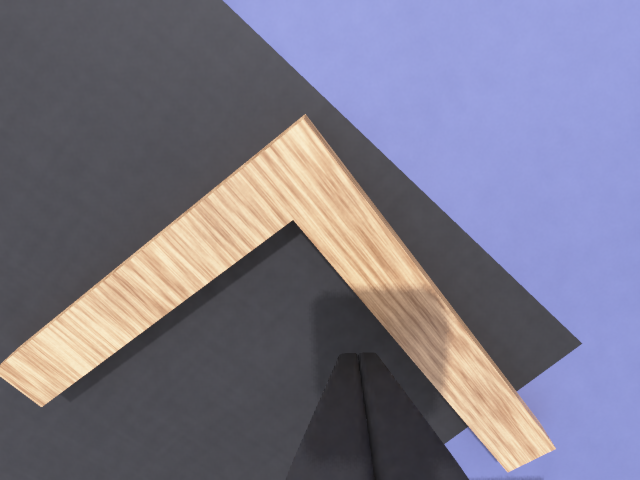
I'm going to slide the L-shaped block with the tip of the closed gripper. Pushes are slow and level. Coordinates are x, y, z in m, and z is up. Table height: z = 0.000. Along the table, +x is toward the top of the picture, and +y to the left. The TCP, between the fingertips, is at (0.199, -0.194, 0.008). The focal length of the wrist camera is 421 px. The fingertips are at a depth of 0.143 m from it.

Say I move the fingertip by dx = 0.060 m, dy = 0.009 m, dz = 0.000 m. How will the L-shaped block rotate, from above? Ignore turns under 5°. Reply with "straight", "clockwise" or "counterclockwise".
counterclockwise
